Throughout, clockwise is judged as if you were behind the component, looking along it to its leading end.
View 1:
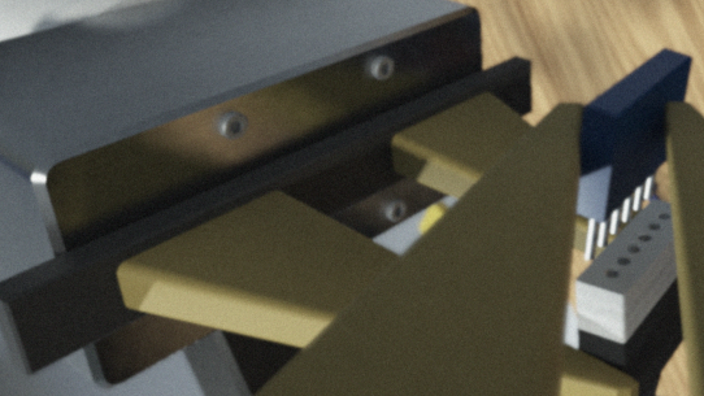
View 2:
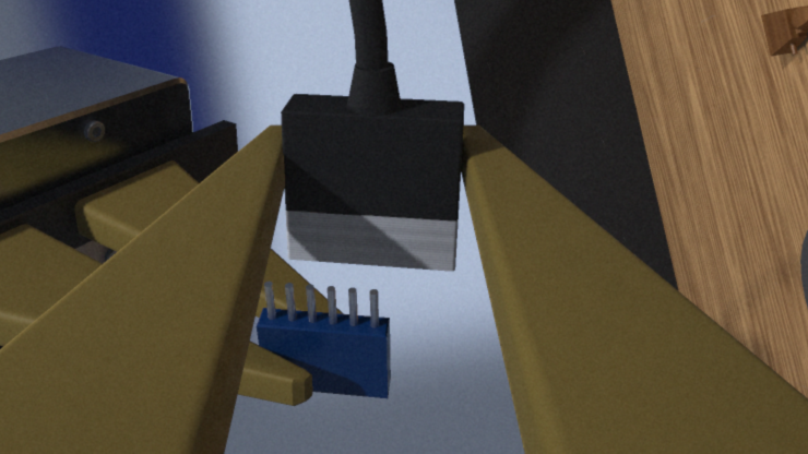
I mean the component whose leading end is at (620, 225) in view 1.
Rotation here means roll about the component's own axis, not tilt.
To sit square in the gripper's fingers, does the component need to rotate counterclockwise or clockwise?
Counterclockwise
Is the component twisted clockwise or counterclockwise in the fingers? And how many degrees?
Clockwise, 27°
